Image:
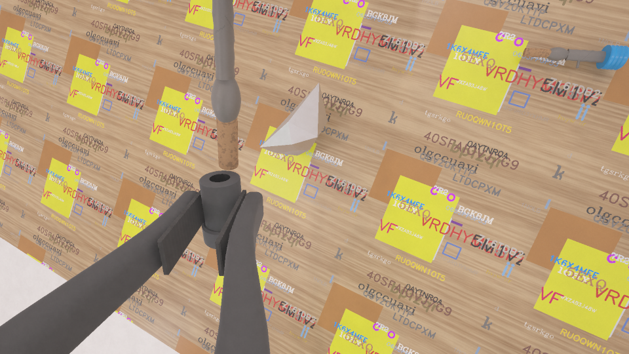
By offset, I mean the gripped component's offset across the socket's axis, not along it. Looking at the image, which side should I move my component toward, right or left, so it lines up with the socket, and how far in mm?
Left, 4 mm
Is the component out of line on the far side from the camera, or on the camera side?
On the far side from the camera, 2 mm.
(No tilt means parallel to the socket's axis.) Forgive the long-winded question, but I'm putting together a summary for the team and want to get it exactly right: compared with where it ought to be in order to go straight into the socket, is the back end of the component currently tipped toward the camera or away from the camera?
Toward
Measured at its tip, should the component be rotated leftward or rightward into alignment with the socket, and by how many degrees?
Rightward, 3°
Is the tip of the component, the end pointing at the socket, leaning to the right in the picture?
No
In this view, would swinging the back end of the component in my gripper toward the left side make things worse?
No
